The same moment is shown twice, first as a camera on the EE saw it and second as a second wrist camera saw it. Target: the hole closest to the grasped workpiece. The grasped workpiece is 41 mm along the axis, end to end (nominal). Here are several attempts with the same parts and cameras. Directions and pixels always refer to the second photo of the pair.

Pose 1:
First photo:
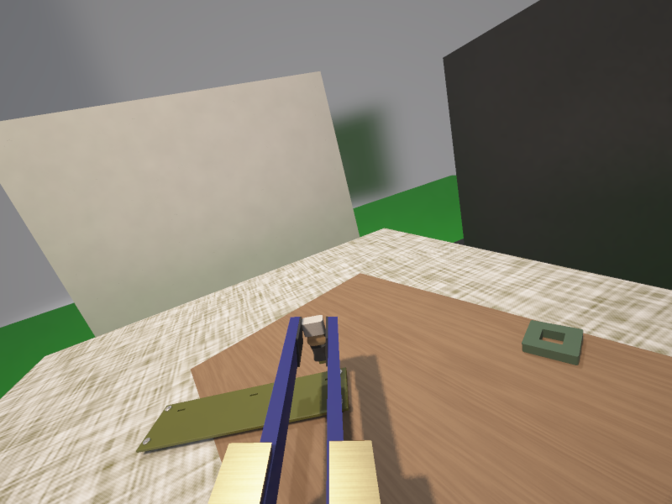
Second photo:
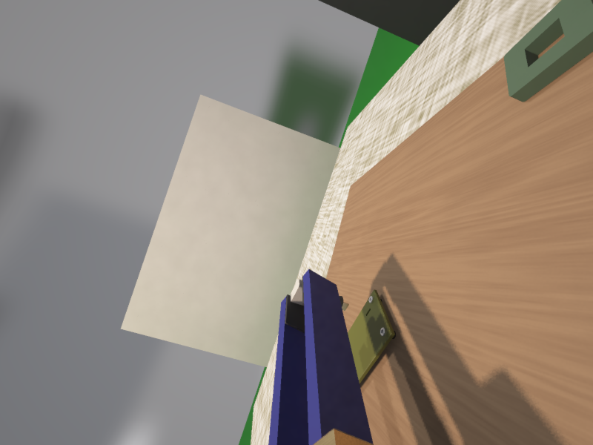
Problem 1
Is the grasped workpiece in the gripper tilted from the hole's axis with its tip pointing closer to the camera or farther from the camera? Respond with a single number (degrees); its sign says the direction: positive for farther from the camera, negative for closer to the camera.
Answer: 4
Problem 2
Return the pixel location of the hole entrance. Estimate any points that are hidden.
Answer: [368, 312]
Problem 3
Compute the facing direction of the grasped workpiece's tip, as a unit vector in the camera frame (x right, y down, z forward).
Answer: [0.92, 0.35, 0.18]
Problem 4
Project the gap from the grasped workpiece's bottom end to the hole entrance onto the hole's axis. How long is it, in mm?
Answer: 17 mm

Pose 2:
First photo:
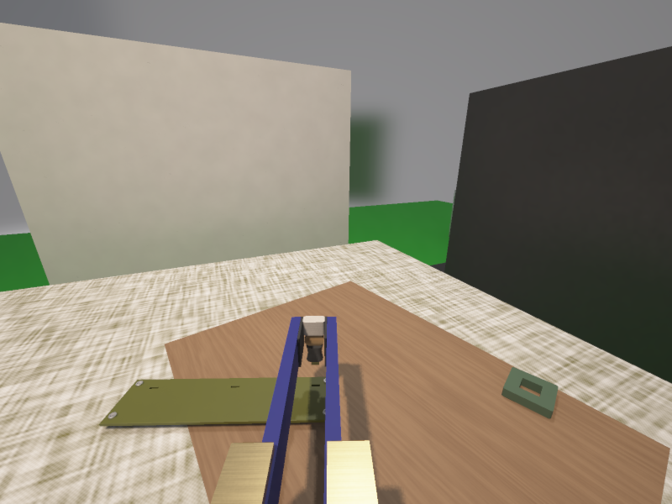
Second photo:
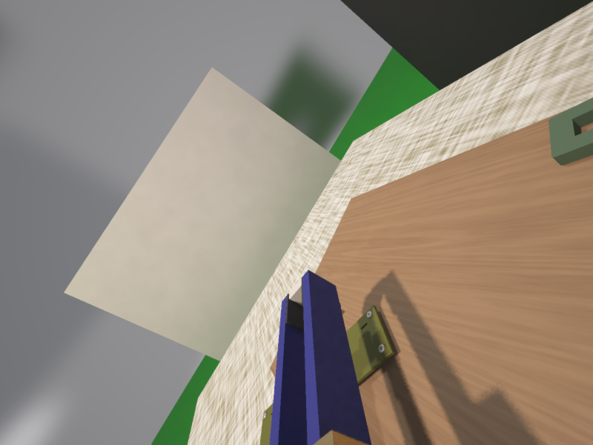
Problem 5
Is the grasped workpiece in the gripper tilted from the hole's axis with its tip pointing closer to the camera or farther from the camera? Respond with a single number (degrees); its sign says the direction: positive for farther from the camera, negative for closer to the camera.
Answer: 0
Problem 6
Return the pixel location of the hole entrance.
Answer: [363, 326]
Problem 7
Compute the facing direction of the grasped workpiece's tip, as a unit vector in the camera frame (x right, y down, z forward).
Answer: [0.83, 0.52, 0.22]
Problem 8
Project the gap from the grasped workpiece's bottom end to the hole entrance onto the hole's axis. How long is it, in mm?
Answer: 20 mm

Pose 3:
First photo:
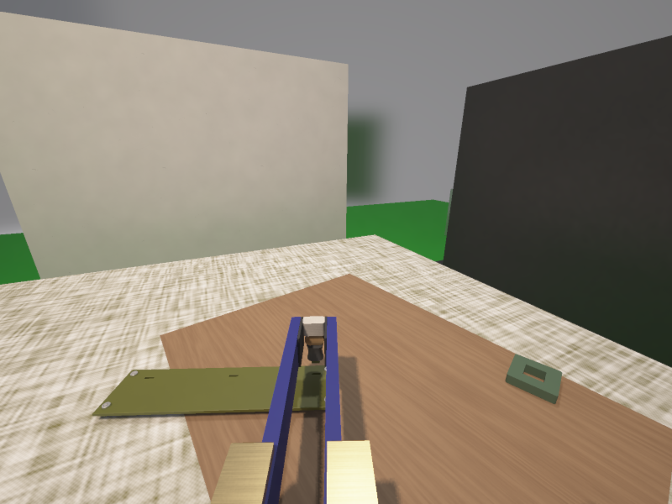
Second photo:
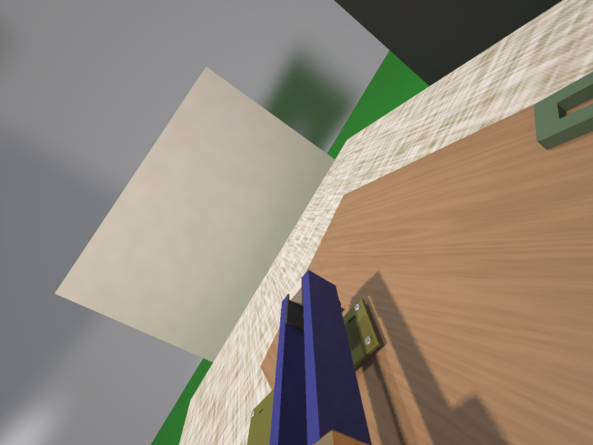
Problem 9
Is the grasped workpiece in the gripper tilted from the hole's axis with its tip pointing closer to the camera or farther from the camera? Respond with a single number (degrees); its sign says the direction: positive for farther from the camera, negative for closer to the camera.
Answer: 3
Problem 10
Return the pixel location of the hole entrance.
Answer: [351, 319]
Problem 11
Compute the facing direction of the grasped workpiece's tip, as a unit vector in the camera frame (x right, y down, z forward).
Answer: [0.83, 0.48, 0.28]
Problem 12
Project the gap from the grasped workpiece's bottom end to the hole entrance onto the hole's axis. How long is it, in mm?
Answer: 8 mm
